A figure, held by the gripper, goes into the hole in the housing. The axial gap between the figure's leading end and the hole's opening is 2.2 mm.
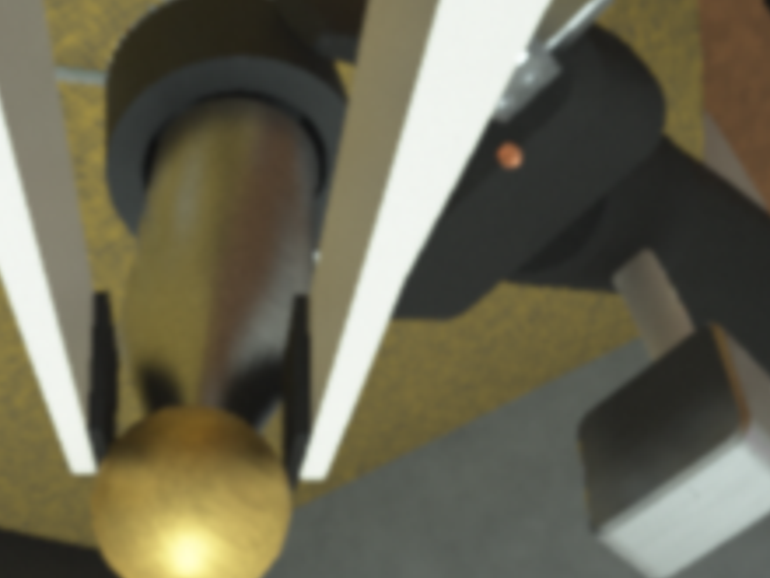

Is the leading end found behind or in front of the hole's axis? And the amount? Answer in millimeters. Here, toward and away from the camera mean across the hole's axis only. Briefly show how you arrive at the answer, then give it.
Leading end at (237, 165), hole at (235, 170)
Gap along the axis ≈ 2.2 mm
Pushed straight in, it lands at (235, 158)
Its miss has a component of 11.5 px toward the viewer
Scale that way ≈ 4.92 px/mm
Offset = 11.5 / 4.92 = 2.3 mm
So: 2.3 mm in front
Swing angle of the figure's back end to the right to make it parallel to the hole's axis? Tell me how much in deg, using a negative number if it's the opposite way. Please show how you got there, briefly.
Leading end at (237, 165)
50 mm back along its center line: (209, 371)
If it were straight, that would be at (270, 370)
The difference has a component of 60.9 px to the left
At about 7.44 px/mm, that's 60.9 / 7.44 = 8.2 mm
Its back end leans asin(8.2 / 50) = 9° that way, so its leading end points to the right
So: +9
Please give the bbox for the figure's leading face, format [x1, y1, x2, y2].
[159, 99, 314, 227]
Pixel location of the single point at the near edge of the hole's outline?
(221, 91)
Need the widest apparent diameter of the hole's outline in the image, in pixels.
186
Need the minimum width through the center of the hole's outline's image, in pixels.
153
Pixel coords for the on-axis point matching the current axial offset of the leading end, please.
(236, 177)
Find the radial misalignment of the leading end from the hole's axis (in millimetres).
2.4
